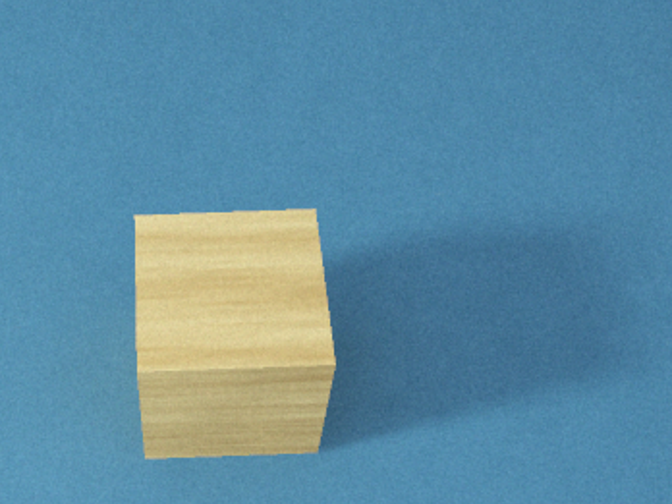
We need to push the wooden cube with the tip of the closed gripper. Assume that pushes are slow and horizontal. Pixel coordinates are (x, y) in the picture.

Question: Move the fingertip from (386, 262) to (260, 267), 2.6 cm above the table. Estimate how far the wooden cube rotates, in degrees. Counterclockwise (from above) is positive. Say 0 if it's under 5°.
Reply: 31
